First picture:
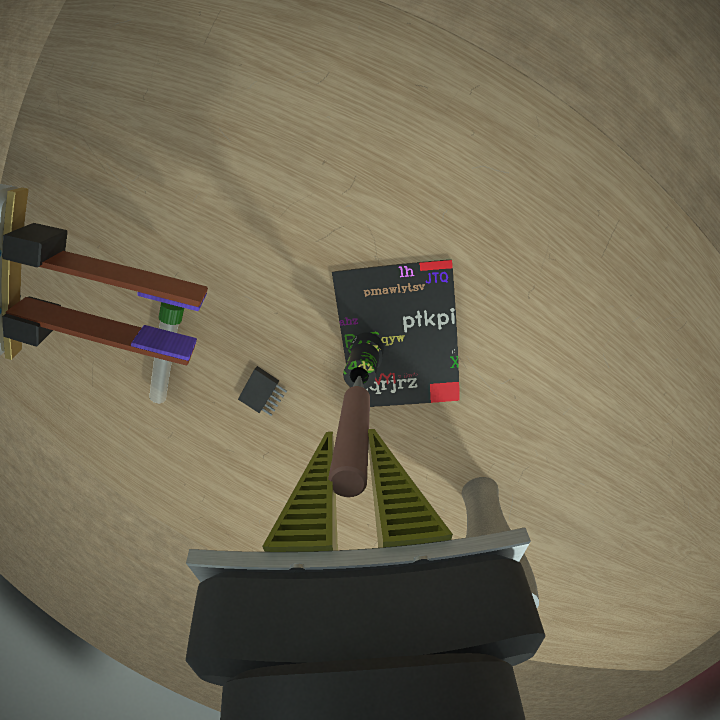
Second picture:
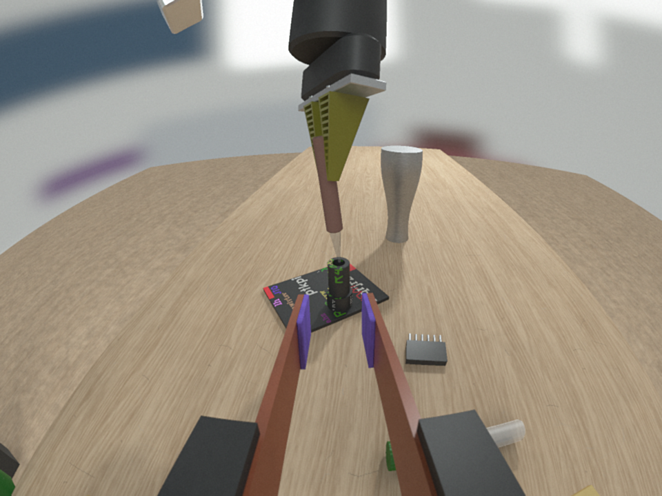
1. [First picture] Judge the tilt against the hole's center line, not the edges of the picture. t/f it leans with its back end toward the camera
true

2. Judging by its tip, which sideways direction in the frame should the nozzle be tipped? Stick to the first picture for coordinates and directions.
Right

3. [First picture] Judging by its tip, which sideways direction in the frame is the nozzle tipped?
Left
